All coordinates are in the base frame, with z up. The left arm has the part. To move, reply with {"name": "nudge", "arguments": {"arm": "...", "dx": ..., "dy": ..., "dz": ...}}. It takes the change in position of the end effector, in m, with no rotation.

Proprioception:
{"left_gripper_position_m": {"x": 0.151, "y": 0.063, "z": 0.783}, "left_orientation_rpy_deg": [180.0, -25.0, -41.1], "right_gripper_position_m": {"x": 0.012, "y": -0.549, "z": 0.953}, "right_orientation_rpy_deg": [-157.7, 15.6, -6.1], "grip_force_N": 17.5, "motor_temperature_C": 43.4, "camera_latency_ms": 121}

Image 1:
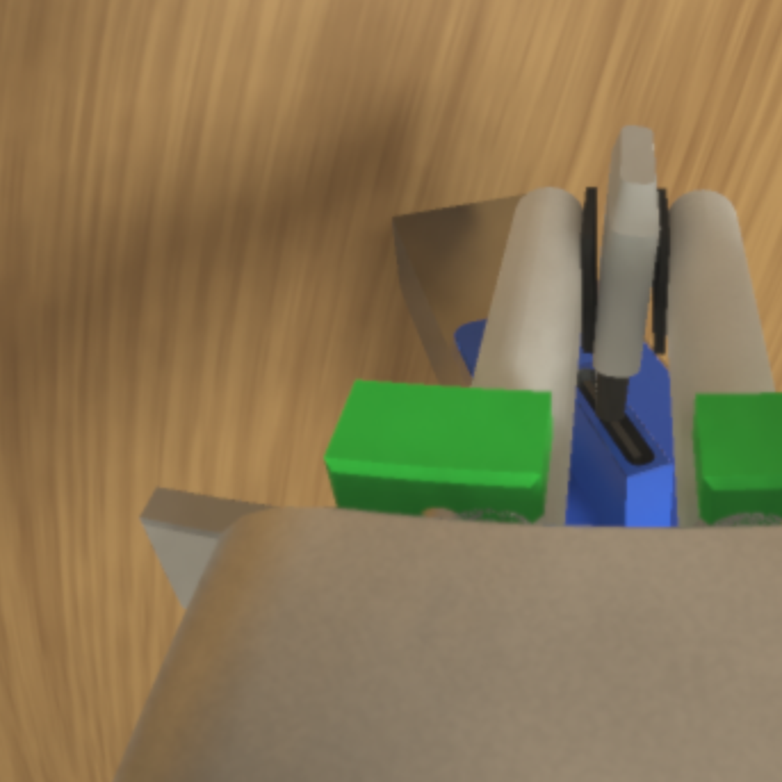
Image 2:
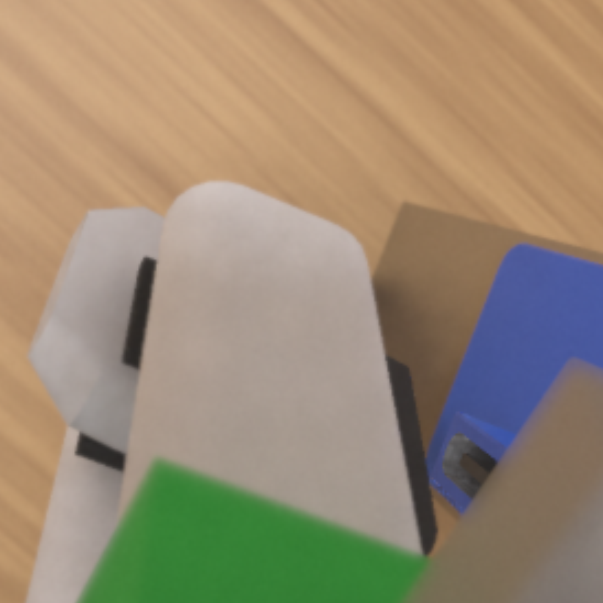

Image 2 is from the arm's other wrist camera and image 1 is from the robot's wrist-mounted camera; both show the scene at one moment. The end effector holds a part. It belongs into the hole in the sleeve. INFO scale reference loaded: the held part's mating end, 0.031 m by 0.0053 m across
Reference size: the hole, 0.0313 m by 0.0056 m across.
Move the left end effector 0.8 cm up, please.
{"name": "nudge", "arguments": {"arm": "left", "dx": 0.000, "dy": 0.000, "dz": 0.008}}
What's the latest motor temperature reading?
43.4 C
